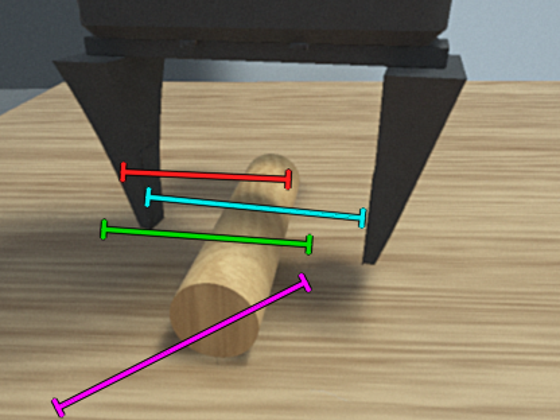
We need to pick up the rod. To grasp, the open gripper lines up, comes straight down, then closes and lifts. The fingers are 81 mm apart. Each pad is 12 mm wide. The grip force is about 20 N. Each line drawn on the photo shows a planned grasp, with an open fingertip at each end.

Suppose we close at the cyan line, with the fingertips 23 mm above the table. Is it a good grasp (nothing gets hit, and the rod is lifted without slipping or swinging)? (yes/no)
no
